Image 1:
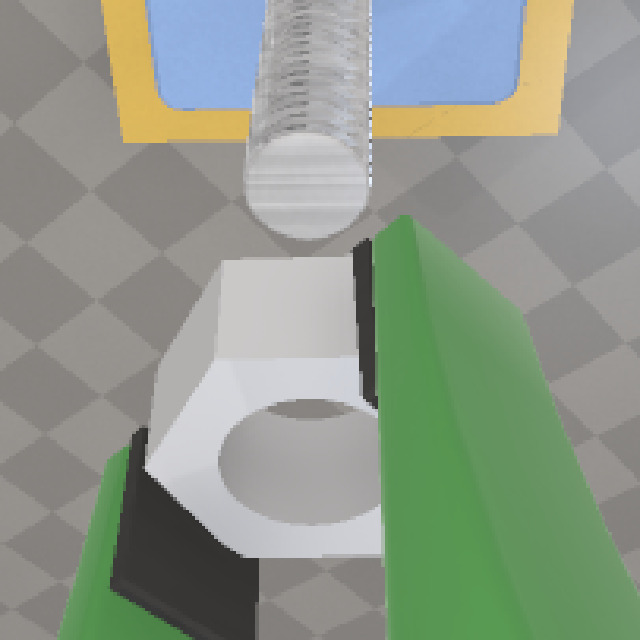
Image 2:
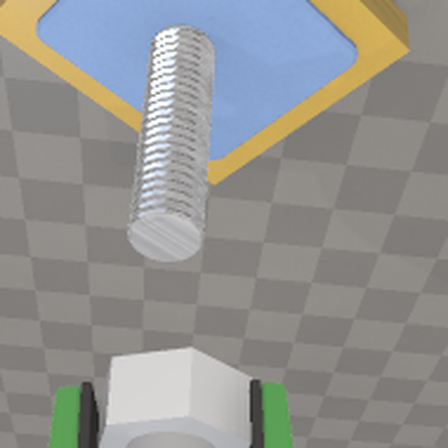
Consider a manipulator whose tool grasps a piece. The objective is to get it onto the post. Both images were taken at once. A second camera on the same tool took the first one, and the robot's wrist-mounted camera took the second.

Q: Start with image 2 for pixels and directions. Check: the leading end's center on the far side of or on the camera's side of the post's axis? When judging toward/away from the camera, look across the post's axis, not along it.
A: camera's side

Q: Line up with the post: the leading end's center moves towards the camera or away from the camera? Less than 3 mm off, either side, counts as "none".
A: none

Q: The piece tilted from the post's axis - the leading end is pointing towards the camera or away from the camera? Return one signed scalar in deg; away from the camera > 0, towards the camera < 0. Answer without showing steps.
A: -2

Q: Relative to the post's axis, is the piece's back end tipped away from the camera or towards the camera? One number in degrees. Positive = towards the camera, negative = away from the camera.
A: -2

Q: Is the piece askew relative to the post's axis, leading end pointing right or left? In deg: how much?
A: left, 1°

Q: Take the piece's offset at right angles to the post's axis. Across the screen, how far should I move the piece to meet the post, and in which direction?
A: 3.3 mm to the left

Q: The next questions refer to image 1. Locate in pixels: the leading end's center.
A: [310, 360]

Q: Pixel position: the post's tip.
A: [306, 189]

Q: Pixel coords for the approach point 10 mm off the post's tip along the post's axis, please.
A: [302, 257]

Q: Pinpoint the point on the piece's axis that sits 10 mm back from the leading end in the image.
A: [310, 463]

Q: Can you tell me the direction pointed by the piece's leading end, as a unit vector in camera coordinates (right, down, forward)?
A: [0.04, -0.68, 0.74]

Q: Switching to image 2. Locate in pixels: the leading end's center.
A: [175, 384]

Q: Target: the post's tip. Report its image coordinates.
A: [165, 240]

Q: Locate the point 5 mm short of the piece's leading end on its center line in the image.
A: [173, 416]

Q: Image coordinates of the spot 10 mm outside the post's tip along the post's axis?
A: [160, 292]

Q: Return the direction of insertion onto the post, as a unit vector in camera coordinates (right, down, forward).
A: [0.04, -0.87, 0.49]

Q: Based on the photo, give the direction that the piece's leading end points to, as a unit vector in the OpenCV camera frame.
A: [0.02, -0.89, 0.46]

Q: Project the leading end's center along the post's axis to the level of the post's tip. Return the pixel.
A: [187, 234]

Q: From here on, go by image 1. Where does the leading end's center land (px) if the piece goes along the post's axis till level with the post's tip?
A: [321, 156]

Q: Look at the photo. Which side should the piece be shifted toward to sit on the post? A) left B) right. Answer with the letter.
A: A

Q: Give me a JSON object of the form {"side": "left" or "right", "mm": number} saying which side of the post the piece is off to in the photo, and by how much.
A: {"side": "right", "mm": 1.1}
